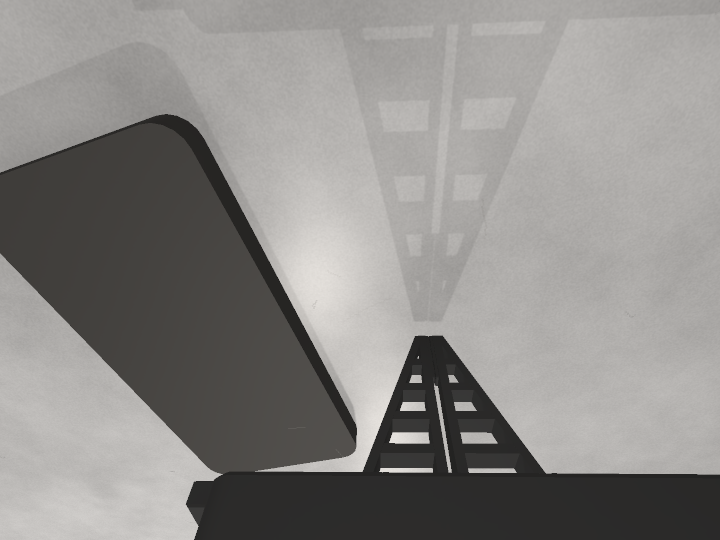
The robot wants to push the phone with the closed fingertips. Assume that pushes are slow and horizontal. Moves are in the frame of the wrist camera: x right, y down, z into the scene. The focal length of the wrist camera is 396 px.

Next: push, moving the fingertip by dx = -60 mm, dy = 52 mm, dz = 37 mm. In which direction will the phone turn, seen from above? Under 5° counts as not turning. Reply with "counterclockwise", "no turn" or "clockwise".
clockwise

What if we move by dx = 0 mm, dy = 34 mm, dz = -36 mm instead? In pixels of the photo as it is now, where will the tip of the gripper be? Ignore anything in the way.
[451, 491]

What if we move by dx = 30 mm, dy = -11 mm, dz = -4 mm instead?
[516, 309]
